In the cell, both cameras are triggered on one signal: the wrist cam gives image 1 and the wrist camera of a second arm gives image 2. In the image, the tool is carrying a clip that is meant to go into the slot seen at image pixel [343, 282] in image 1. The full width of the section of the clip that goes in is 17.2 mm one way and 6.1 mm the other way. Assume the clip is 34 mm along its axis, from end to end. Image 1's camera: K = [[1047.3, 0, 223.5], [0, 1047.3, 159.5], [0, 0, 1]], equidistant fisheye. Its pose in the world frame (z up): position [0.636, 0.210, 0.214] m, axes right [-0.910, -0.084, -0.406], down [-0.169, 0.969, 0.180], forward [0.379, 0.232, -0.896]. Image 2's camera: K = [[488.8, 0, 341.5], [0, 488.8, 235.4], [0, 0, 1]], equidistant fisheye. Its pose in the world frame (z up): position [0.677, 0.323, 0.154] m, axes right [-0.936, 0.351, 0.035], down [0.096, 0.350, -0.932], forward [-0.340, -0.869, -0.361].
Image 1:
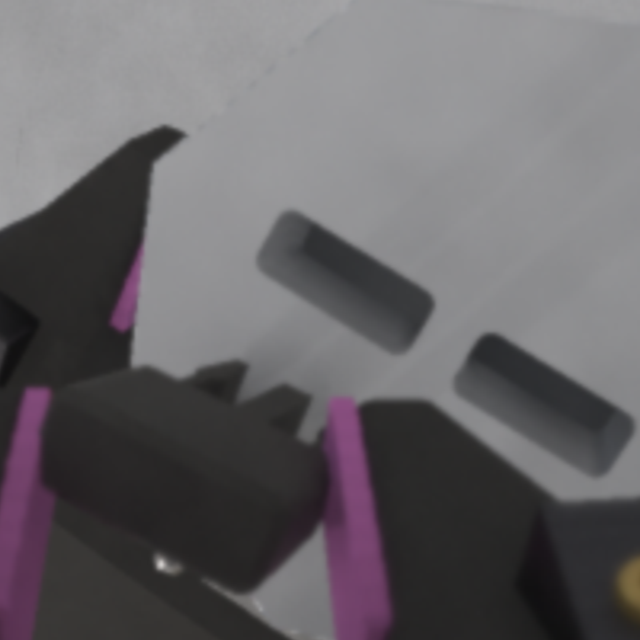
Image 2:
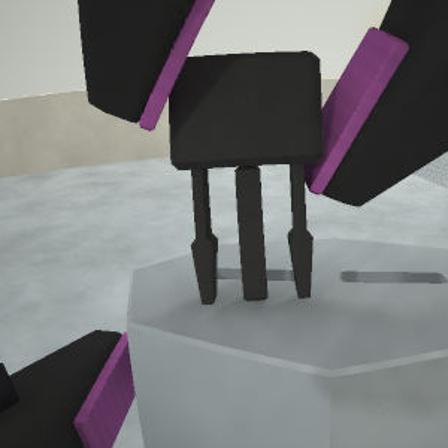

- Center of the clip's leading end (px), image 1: [289, 414]
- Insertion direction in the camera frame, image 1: [0.33, -0.01, 0.94]
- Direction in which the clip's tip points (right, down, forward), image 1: [0.37, 0.05, 0.93]
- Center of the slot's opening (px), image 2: [257, 274]
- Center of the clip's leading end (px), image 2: [256, 296]
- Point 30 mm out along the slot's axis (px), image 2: [257, 102]
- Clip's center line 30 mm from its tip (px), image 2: [244, 88]
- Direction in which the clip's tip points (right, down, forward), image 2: [0.04, 0.99, 0.14]
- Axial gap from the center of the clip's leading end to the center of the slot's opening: 1 mm
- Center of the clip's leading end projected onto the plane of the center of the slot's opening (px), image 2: [256, 300]
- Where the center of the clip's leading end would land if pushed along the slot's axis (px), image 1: [291, 412]
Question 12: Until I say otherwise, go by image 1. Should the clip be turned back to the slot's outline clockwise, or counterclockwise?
clockwise
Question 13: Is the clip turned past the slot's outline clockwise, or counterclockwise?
counterclockwise
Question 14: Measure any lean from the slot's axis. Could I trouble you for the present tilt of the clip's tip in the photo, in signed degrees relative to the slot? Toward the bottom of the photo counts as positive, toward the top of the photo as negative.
+3°
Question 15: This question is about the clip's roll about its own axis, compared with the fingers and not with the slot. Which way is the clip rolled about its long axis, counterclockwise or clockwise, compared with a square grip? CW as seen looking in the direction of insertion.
Clockwise
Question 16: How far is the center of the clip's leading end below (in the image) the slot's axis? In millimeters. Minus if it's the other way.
+14
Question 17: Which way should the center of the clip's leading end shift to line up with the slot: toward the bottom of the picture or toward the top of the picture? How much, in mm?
Up, 14 mm
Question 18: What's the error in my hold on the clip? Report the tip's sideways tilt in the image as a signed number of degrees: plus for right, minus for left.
2°
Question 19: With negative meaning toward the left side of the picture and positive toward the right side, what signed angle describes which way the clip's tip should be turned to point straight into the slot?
-2°
